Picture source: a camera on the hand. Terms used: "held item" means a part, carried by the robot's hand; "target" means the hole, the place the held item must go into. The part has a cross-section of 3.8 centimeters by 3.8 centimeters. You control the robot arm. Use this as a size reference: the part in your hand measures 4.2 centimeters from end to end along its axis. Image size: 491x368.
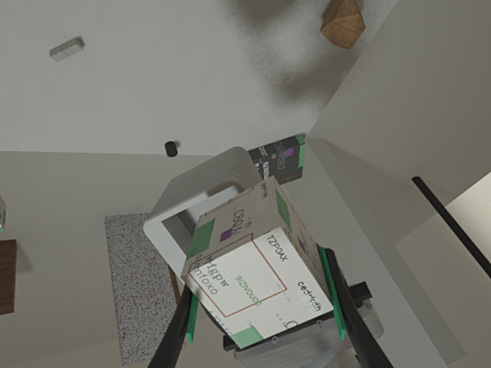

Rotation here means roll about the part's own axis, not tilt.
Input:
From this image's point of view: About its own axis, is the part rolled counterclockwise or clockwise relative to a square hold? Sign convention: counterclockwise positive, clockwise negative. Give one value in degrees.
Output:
29
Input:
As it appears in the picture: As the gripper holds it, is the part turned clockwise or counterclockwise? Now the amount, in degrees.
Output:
29° counterclockwise
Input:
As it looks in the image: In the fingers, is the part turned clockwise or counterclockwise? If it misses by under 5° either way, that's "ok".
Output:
counterclockwise
